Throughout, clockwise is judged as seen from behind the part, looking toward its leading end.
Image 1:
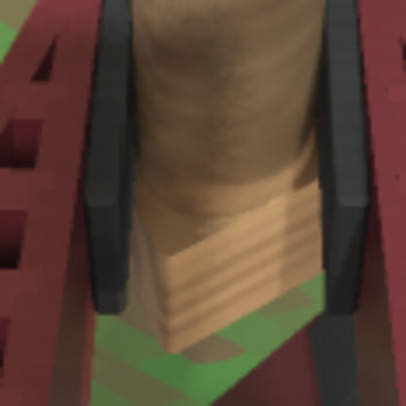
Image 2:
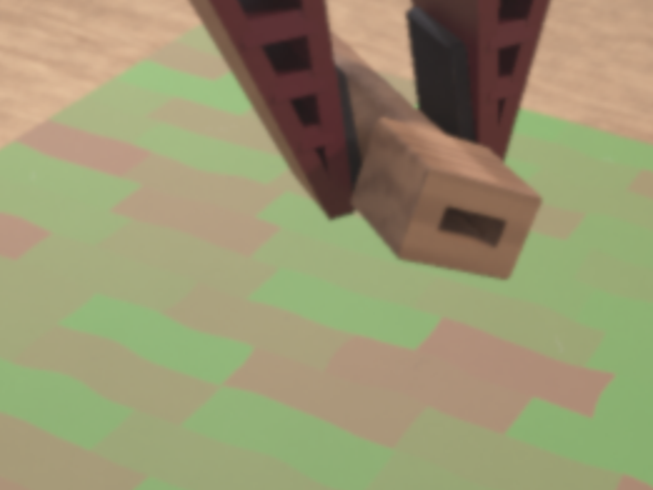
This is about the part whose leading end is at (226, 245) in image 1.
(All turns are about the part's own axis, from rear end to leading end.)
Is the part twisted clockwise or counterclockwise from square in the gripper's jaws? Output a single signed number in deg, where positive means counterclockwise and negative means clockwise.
29

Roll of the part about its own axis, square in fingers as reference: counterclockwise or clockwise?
counterclockwise

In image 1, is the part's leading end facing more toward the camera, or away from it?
away

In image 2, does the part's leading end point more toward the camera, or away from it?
toward
